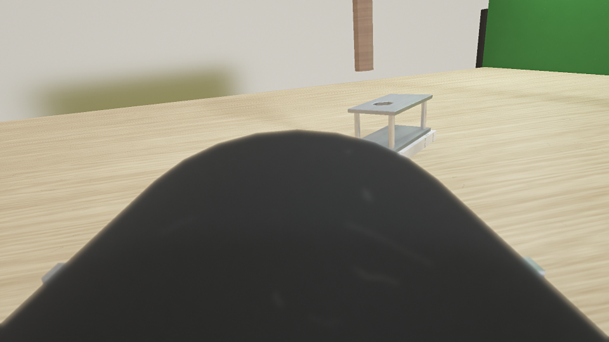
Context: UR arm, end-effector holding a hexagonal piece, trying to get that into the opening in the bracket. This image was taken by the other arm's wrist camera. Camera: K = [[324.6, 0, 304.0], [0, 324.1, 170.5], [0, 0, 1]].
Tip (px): (364, 70)
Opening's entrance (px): (382, 103)
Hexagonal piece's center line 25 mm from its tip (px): (363, 40)
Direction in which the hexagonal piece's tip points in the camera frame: [0.09, 0.93, 0.36]
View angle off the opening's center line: 79.7°
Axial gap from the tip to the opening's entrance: 28.4 mm
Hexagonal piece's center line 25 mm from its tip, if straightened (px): (363, 40)
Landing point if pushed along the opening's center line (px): (364, 102)
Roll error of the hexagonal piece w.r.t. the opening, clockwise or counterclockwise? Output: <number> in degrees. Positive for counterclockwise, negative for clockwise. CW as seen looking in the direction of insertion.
0.8
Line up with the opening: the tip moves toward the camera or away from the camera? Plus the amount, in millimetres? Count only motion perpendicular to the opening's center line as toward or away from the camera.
Can't tell exactly from this view: somewhere between 20.0 mm toward and 0.0 mm. A closer look or another angle would help.
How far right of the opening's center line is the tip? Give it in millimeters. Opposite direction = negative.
-15.6
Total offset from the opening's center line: 17.7 mm
